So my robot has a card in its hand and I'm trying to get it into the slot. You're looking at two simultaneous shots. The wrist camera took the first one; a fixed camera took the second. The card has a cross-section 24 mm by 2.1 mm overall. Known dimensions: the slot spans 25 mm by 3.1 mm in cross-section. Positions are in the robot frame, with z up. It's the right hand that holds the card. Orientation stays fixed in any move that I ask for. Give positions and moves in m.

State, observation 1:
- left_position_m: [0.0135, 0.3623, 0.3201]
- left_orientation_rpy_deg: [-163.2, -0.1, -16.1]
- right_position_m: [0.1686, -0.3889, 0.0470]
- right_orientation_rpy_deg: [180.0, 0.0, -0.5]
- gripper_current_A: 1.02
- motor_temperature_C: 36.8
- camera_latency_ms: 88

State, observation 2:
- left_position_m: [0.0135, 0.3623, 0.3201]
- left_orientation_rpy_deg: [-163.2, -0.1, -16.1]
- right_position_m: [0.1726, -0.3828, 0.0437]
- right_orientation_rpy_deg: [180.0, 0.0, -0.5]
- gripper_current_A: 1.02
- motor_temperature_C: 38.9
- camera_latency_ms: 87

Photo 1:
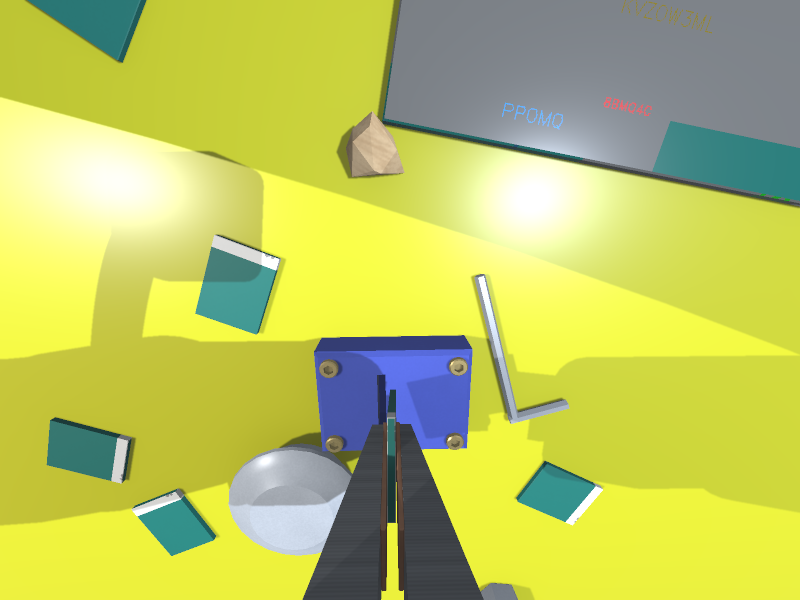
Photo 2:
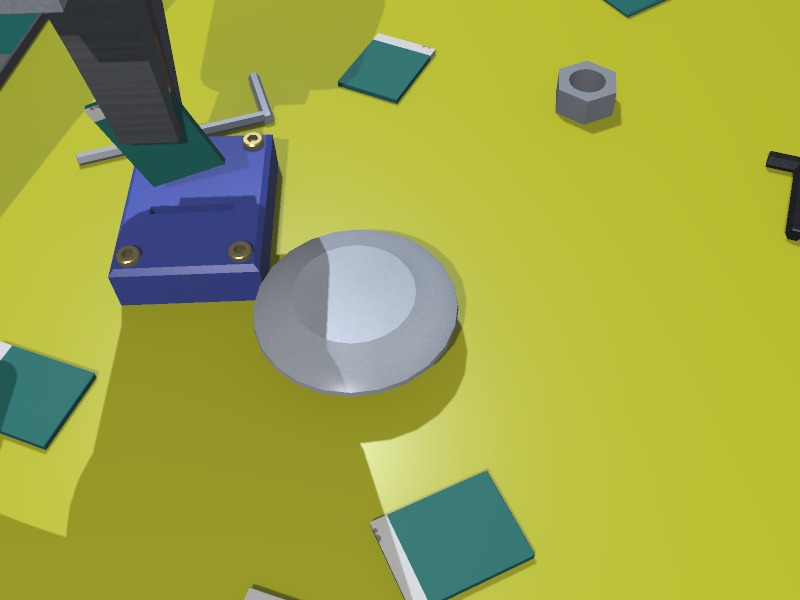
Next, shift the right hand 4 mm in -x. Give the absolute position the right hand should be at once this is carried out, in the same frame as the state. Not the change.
[0.1686, -0.3828, 0.0437]

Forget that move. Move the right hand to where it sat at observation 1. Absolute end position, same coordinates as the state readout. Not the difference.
[0.1686, -0.3889, 0.0470]
